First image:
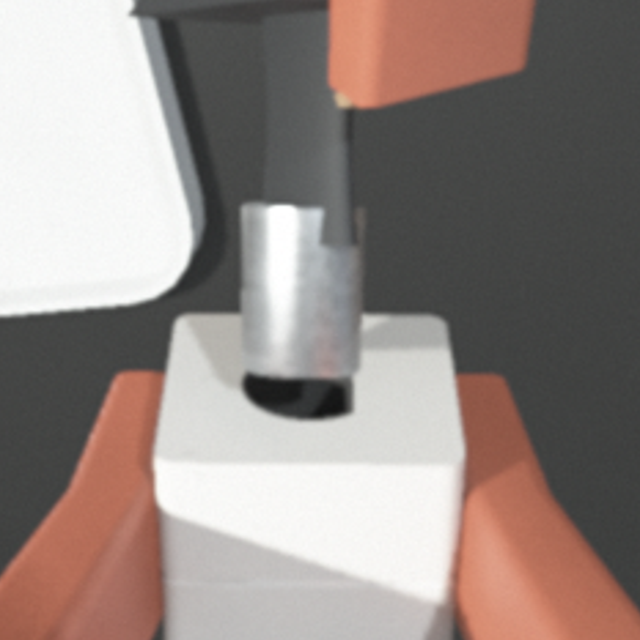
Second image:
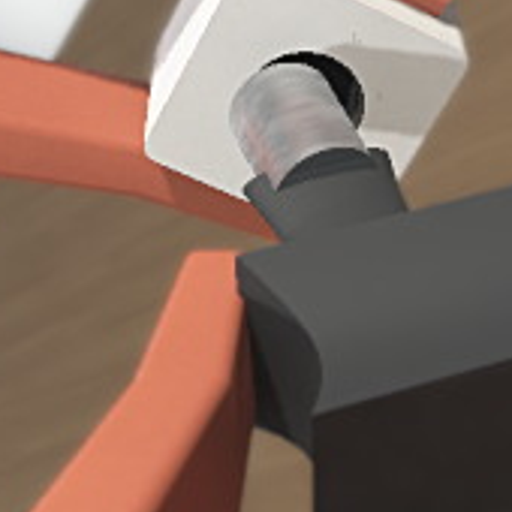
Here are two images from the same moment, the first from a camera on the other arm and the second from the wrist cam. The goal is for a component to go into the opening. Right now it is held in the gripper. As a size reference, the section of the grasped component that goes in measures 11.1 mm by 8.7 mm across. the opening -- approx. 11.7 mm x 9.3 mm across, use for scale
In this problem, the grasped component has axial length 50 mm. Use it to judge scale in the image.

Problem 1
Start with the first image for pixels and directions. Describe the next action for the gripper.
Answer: Tilt the component's tail end 22 degrees to the near side, pivoting on its tip. Turn it 30 degrees clockwise, as seen from its tail end. Shift the component 1 mm right and 3 mm to the far side. Then guide it straight in.
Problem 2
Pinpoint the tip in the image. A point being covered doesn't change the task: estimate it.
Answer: (303, 368)
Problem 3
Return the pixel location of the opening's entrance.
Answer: (310, 384)
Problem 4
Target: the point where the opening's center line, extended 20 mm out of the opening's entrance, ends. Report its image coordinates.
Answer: (311, 184)
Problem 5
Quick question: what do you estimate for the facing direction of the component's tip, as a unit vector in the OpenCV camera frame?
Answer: [-0.02, 0.99, 0.15]
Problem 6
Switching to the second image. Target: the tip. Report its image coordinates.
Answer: (278, 104)
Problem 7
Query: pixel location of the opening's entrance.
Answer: (304, 105)
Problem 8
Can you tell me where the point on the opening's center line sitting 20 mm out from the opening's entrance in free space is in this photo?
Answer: (308, 202)
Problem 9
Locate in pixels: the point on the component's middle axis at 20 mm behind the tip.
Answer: (347, 227)
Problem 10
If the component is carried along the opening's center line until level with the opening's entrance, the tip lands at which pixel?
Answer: (278, 87)
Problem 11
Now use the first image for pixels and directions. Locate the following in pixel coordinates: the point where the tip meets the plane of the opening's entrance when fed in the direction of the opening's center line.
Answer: (303, 403)
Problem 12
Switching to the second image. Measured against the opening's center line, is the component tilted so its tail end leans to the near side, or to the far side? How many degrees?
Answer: Far side, 12 degrees
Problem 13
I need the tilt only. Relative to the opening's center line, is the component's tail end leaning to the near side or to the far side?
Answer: Far side
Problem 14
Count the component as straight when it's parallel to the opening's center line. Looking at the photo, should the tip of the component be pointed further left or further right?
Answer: It should be pointed further right.
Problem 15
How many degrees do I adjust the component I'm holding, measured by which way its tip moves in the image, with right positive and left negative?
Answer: 19°
